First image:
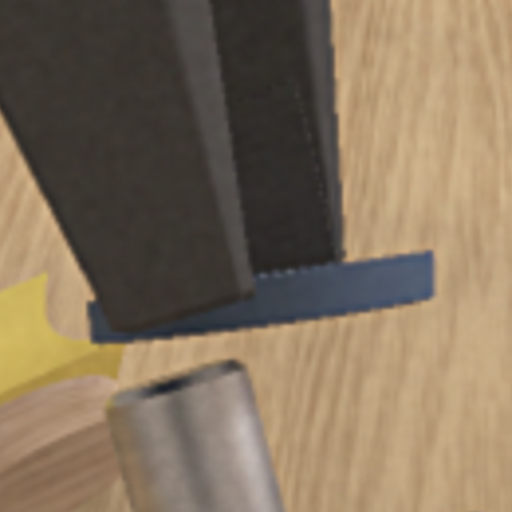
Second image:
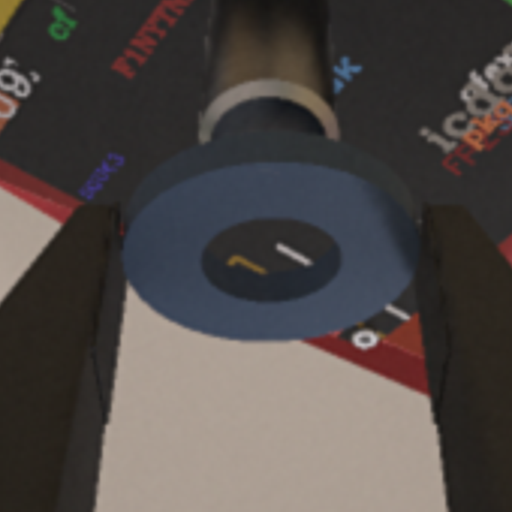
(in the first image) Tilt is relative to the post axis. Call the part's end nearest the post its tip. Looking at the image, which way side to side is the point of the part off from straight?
Left
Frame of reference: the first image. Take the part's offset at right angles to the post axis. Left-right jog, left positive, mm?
13.2 mm
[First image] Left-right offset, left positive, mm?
-13.2 mm
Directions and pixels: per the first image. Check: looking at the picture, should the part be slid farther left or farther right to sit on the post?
Farther left
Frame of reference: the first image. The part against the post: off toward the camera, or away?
toward the camera
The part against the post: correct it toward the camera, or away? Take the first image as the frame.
away
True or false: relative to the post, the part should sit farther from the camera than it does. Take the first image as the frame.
True
